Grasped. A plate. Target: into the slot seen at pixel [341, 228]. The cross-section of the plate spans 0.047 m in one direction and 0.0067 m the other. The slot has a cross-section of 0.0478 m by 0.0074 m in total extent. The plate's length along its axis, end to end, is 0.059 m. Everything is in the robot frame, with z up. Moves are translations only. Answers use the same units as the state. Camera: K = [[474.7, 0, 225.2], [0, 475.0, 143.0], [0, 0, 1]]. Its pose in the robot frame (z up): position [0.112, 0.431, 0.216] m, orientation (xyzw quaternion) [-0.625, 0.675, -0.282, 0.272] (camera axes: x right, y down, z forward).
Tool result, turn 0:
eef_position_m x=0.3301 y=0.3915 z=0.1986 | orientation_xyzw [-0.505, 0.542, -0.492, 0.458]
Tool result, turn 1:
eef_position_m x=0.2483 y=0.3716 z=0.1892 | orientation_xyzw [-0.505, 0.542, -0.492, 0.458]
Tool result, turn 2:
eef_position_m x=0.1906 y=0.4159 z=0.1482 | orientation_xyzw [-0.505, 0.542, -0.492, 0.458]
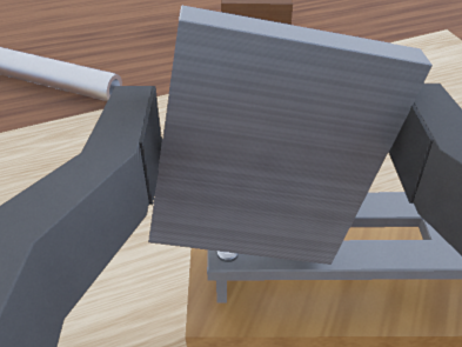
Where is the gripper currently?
x=0.1906 y=0.4159 z=0.1482

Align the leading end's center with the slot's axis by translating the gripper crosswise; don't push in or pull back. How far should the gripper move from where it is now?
x=0.0075 y=-0.0290 z=0.0000
